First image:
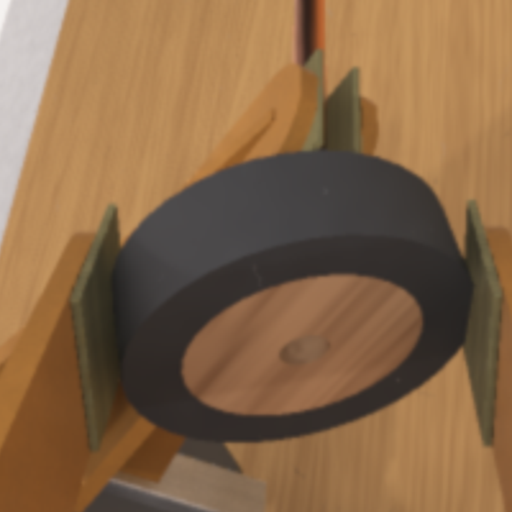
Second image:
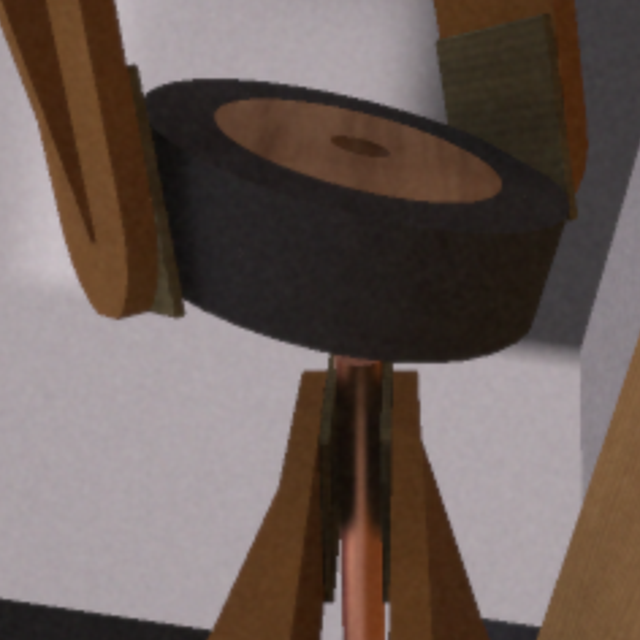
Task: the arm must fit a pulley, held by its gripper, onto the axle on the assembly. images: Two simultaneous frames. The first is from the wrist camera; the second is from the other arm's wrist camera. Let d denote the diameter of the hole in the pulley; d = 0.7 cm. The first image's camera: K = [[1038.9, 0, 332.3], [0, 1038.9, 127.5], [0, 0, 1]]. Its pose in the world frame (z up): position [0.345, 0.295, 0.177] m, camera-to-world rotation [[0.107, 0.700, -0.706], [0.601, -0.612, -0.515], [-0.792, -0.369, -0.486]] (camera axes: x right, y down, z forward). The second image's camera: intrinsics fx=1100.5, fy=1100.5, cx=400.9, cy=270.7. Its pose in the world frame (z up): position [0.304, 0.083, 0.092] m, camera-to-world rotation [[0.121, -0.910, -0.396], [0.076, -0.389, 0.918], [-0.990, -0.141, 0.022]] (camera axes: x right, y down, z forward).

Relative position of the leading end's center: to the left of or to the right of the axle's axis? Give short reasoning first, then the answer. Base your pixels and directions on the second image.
Leading end at [331, 265], axle at [359, 354]
Gap along the axis ≈ 12.7 mm
Pushed straight on, it lands at [333, 361]
Its miss has a component of 25.7 px to the left
Scale that way ≈ 8.16 px/mm
Offset = 25.7 / 8.16 = 3.1 mm
So: left

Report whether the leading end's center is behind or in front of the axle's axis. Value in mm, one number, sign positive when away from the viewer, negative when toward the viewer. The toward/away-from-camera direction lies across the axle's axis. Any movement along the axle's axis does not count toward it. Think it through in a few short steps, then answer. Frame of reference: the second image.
The second image: leading end at [331, 265], axle at [359, 354]
The first image: leading end at [282, 263], axle at [307, 201]
Let g be the gap along the axis, d the offset away from the second image's camera, and s the offset to the right in the second image
s ≈ -3.2 mm
In the second image it looks 10.5 mm out along the axis: 0.89 g + 0.46 d + 0.01 s = 10.5
In the first image it looks 8.9 mm out along the axis: 0.7 g - 0.63 d + 0.33 s = 8.9
Solving: g = 12.7 mm, d = -1.7 mm
So: -1.7

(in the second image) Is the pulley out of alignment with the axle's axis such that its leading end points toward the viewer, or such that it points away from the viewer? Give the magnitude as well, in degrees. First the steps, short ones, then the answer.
If it were straight, the pulley would be seen about 67° from end-on
It's seen about 69° from end-on
Its rear end leans 69 - 67 = 2° away from the viewer, so its leading end points toward the viewer
So: toward, 2°

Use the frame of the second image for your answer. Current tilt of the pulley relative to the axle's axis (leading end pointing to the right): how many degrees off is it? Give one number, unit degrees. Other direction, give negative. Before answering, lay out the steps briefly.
Leading end at [331, 265]
10 mm back along its center line: [350, 185]
If it were straight, that would be at [328, 184]
The difference has a component of 21.9 px to the right
At about 8.78 px/mm, that's 21.9 / 8.78 = 2.5 mm
Its rear end leans asin(2.5 / 10) = 14° that way, so its leading end points to the left
So: -14
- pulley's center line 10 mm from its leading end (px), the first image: [297, 320]
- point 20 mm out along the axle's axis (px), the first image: [306, 303]
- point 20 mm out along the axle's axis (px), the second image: [356, 201]
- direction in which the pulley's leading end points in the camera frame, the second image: [-0.25, 0.90, 0.35]
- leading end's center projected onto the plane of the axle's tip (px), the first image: [284, 201]
